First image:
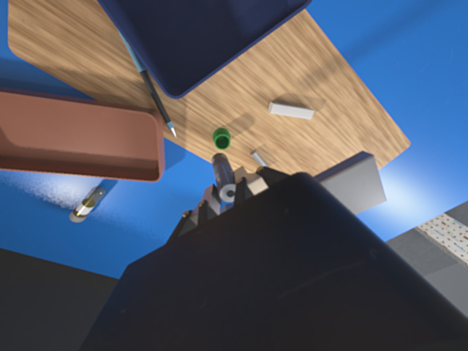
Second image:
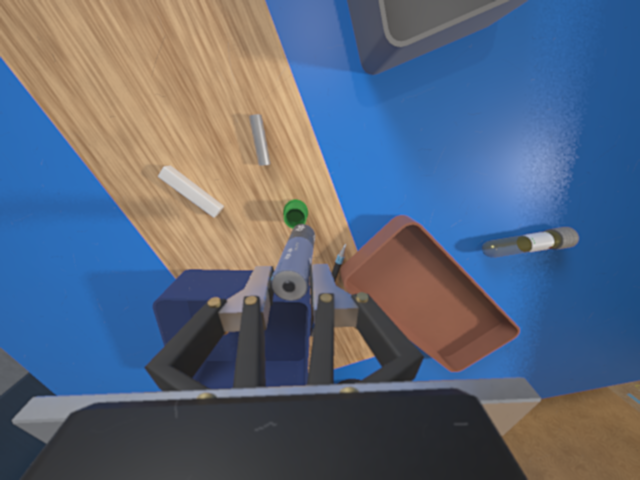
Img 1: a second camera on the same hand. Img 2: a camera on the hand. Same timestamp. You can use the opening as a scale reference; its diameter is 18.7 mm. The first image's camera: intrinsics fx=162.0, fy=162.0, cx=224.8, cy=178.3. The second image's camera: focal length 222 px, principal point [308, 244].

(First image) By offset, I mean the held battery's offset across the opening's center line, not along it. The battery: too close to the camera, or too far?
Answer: Too far
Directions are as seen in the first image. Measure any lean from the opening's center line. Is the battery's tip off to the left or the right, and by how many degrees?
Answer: The left, 5°
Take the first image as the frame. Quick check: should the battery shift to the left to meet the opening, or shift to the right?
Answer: It should shift to the right.
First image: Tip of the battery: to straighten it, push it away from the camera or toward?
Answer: Toward
